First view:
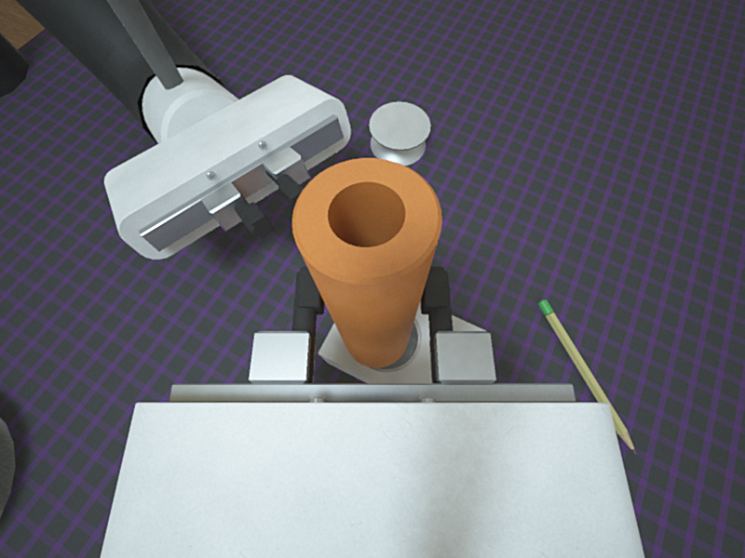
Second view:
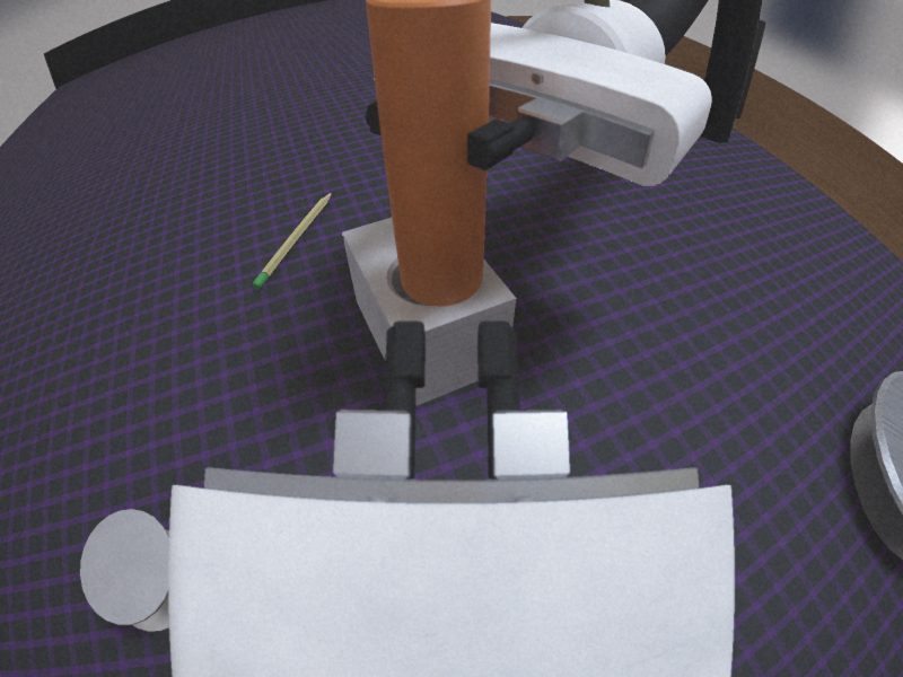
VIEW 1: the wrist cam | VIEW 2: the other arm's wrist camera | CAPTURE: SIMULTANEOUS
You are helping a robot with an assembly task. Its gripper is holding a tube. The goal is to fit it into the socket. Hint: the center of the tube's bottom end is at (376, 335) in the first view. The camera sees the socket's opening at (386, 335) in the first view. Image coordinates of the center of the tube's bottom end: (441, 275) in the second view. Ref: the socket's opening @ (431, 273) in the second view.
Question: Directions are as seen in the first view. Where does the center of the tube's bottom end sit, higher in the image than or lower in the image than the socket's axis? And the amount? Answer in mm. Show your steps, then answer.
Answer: Lower end at (376, 335), socket at (386, 335)
Gap along the axis ≈ 2.2 mm
Pushed straight in, it lands at (376, 336)
Its miss has a component of 0.1 px toward the bottom of the picture
Scale that way ≈ 1.67 px/mm
Offset = 0.1 / 1.67 = 0.1 mm
Answer: 0.1 mm lower
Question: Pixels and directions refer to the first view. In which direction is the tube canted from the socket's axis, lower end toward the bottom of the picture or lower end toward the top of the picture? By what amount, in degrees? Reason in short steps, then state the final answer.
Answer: Lower end at (376, 335)
50 mm back along its center line: (374, 308)
If it were straight, that would be at (377, 313)
The difference has a component of 5.6 px toward the top of the picture
At about 2.14 px/mm, that's 5.6 / 2.14 = 2.6 mm
Its tail end leans asin(2.6 / 50) = 3° that way, so its lower end points toward the bottom of the picture
Answer: 3° down
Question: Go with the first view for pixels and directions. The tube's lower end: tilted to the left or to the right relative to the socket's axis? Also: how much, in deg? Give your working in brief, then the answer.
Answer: Lower end at (376, 335)
50 mm back along its center line: (374, 308)
If it were straight, that would be at (377, 313)
The difference has a component of 3.3 px to the left
At about 2.21 px/mm, that's 3.3 / 2.21 = 1.5 mm
Its tail end leans asin(1.5 / 50) = 2° that way, so its lower end points to the right
Answer: 2° right
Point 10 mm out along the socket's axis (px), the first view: (387, 332)
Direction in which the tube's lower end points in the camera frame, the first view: [0.03, 0.40, 0.92]
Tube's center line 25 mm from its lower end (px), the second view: (439, 233)
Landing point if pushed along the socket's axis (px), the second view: (441, 278)
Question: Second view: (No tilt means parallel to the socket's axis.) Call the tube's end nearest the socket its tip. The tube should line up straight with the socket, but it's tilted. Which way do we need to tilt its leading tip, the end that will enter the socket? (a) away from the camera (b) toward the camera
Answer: b
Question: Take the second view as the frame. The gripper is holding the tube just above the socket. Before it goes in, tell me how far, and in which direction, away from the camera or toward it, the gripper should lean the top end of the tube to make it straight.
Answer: 3 degrees, away from the camera
